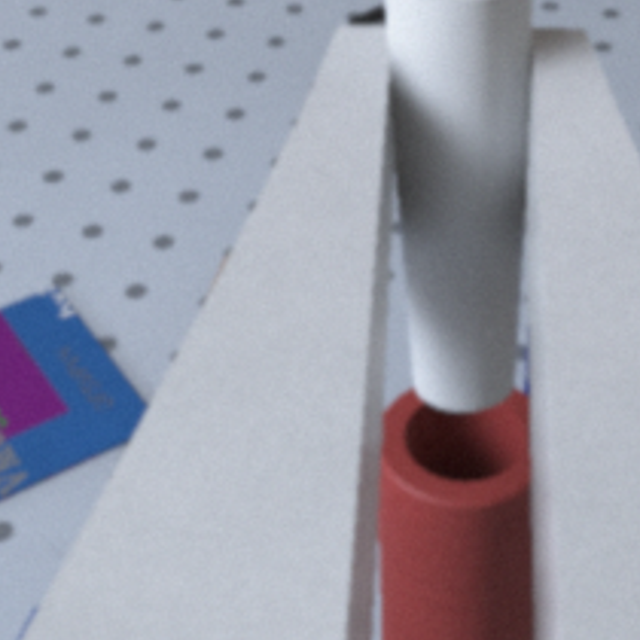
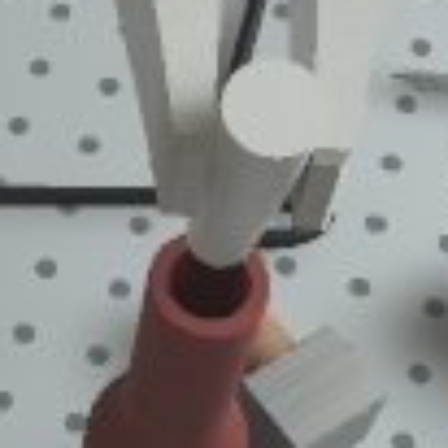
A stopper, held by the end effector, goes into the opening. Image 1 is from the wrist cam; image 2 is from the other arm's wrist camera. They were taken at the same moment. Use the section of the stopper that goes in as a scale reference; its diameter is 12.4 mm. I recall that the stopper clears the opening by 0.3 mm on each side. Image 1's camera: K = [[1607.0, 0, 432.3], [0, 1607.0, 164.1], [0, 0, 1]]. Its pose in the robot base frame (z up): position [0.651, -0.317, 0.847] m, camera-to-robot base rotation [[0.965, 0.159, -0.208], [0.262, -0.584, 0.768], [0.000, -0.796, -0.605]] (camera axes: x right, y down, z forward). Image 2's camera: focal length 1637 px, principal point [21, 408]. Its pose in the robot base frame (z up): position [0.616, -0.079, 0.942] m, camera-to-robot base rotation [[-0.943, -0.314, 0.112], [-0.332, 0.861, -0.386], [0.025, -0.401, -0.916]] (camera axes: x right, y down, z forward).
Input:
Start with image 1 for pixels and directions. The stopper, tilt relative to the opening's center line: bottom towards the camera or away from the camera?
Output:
Towards

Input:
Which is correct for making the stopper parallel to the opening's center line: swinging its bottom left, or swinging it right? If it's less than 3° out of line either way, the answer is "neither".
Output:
neither

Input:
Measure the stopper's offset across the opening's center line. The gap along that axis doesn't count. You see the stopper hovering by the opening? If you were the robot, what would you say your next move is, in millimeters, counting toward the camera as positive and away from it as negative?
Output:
-2.4 mm

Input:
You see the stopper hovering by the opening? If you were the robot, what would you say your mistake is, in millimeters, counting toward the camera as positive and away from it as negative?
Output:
+2.4 mm

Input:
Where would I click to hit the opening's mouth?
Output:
[464, 435]

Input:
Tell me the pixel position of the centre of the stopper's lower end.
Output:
[464, 381]

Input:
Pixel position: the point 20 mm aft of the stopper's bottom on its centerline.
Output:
[462, 208]

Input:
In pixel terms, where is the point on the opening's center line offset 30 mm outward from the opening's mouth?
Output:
[468, 215]

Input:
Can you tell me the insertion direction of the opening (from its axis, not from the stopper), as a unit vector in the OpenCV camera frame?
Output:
[0.00, 0.80, 0.61]

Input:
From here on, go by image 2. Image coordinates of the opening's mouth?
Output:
[209, 282]

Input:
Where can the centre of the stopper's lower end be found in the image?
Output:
[220, 234]

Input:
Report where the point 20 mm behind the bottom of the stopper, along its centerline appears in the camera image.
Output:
[242, 182]

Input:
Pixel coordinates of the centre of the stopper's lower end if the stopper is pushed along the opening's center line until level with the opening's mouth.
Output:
[210, 268]

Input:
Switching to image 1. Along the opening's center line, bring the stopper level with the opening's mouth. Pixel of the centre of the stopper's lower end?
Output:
[463, 453]
